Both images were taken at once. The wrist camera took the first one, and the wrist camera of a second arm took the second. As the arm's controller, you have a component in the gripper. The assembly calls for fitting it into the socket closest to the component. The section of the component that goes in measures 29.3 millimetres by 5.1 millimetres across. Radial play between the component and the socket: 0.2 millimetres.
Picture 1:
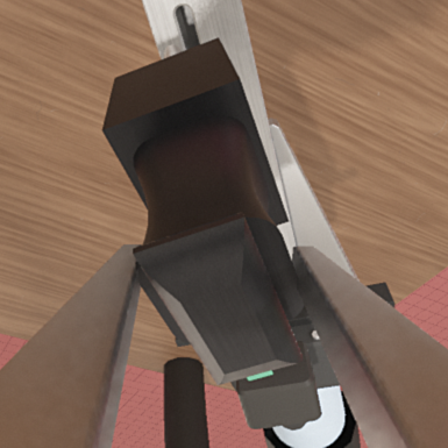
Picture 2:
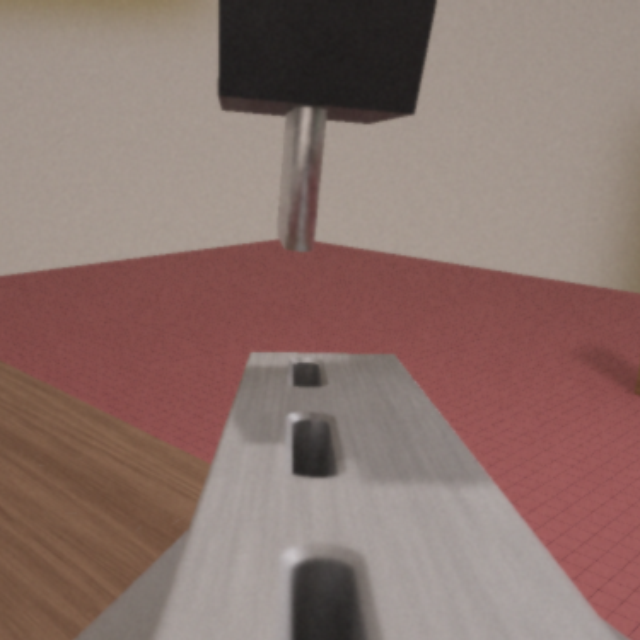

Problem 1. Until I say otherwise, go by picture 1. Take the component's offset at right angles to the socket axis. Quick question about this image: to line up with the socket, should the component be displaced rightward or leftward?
It should be displaced rightward.
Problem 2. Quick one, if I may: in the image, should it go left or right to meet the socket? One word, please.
right
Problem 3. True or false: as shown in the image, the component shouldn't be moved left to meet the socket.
True
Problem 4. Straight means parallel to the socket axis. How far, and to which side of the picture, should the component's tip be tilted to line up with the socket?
5.2° to the right
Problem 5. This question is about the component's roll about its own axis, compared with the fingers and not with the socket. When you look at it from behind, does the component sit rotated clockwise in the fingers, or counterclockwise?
counterclockwise
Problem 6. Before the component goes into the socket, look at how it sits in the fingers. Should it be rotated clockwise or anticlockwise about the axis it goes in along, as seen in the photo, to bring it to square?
It should be rotated clockwise.
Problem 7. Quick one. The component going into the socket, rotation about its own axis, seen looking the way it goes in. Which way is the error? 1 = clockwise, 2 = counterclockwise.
2
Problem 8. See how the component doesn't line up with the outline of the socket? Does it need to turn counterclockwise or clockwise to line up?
clockwise
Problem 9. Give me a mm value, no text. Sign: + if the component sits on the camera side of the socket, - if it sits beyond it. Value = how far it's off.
-3.1
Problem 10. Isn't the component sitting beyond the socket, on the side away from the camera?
Yes
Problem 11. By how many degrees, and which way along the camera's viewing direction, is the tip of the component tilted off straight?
3.5° toward the camera
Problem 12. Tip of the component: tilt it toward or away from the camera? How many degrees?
Away, 3.5°
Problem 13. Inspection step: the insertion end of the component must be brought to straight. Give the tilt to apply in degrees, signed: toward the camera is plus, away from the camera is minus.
-3.5°
